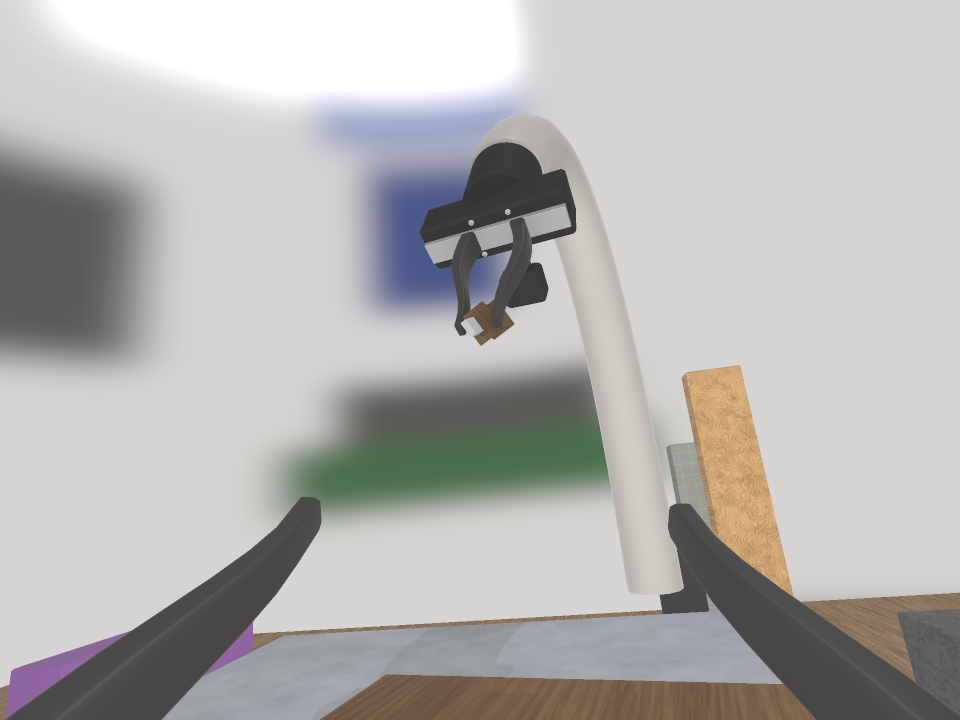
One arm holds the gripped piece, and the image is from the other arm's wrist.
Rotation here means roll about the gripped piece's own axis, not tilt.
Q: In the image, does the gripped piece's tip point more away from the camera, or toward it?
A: Toward
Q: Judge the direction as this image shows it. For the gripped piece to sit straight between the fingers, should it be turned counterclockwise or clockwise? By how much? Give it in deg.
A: Clockwise, 25°
